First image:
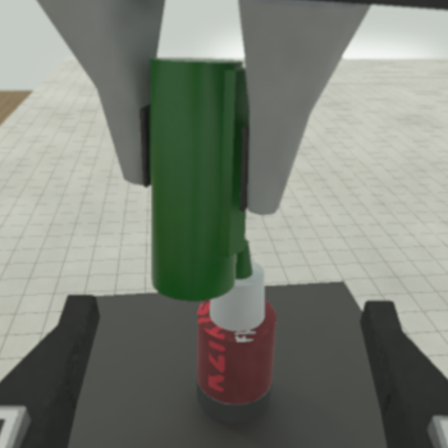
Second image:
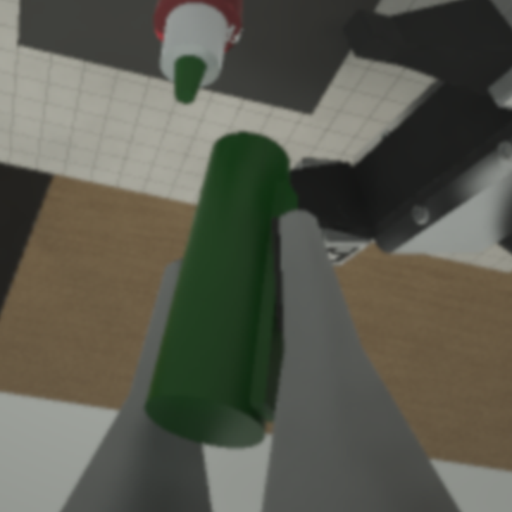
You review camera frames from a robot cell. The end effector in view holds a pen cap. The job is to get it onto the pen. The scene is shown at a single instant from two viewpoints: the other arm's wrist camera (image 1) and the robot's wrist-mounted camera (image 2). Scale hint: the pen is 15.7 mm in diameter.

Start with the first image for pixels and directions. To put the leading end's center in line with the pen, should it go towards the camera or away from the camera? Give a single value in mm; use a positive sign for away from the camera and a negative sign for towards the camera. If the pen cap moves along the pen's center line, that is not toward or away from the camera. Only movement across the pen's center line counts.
+21

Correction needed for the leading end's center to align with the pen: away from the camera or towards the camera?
away

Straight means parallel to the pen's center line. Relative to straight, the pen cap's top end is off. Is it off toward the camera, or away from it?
away

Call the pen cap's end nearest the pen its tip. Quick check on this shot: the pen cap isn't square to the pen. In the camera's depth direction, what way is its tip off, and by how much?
Toward the camera, 7.6°

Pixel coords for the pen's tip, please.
(240, 241)

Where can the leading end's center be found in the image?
(193, 281)

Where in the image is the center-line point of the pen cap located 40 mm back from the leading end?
(196, 107)

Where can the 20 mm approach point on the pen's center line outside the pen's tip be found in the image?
(242, 172)

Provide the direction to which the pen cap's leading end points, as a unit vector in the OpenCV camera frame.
[-0.03, 0.97, 0.25]

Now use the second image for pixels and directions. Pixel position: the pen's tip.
(185, 97)

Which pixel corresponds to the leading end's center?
(250, 158)

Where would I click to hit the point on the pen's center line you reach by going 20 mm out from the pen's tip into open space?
(170, 180)

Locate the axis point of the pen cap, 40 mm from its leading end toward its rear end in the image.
(216, 351)

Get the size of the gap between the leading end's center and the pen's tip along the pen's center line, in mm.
1 mm

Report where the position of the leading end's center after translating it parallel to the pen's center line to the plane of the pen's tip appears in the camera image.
(250, 153)

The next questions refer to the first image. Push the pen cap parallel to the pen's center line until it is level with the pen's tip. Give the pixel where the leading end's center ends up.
(193, 286)

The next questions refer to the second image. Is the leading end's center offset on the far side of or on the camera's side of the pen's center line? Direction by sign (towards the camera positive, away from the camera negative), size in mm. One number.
-18

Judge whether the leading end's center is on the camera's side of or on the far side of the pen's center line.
far side
